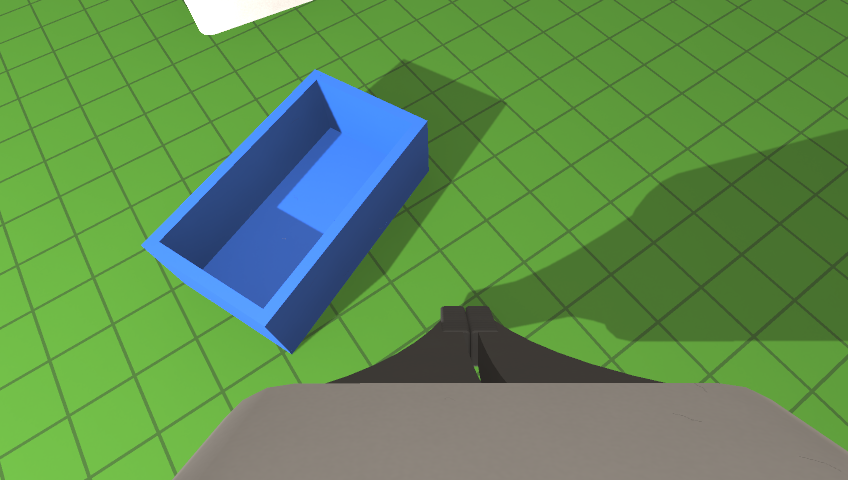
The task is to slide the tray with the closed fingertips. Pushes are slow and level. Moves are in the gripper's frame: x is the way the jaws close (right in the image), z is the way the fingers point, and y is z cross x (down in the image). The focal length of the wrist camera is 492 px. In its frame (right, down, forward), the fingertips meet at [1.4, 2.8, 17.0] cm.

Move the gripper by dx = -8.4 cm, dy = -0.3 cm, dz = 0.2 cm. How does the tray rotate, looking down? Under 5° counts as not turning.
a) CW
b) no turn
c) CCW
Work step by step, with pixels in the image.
The push goes from [464, 321] to [227, 310].
In the image, it goes mostly left.
The center of mass is at [306, 208]. Projected to the push's height, it's at [309, 216].
The push's line passes below the center of mass.
Pushing left, below the center of mass, turns it clockwise.
Answer: a

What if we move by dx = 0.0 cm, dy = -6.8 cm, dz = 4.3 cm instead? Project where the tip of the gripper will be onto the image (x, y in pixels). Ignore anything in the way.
[457, 131]

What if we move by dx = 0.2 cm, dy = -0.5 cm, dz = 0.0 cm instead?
[470, 306]

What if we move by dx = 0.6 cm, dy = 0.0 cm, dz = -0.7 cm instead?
[483, 327]

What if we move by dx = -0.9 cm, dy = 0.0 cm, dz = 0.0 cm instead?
[438, 321]
